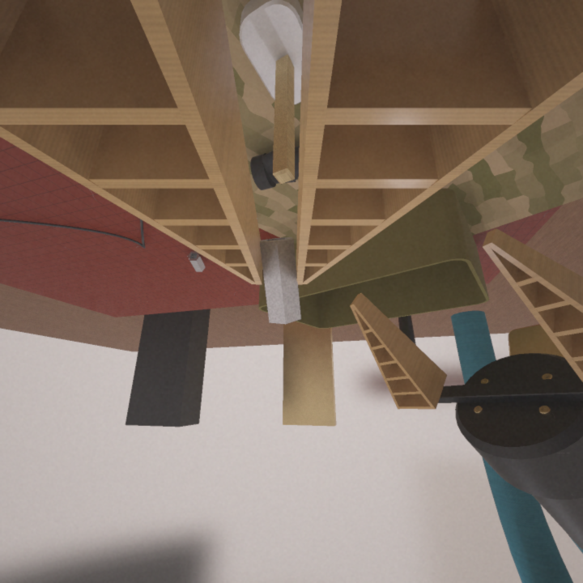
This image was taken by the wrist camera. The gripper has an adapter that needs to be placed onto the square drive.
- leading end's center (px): (276, 239)
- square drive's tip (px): (283, 178)
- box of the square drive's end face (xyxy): [274, 171, 293, 184]
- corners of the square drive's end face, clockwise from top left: (274, 176), (286, 171), (293, 180), (281, 184)
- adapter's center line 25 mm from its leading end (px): (283, 306)
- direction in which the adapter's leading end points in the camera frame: [-0.09, -0.96, -0.25]
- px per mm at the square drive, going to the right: 2.7
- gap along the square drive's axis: 24.5 mm
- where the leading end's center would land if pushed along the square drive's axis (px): (277, 182)
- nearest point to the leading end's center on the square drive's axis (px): (283, 235)

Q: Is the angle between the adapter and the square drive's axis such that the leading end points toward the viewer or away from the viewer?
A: toward

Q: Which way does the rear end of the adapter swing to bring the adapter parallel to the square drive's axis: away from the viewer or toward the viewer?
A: toward

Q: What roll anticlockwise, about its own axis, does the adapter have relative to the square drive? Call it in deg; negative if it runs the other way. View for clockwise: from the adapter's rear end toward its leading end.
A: -29.6

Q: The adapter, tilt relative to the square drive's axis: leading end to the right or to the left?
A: left

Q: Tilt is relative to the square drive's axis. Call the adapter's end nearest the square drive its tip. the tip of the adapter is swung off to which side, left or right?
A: left

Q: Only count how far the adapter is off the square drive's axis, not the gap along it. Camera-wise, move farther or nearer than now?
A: Nearer

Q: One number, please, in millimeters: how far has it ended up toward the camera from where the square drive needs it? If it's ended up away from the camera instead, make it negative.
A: -2.5 mm
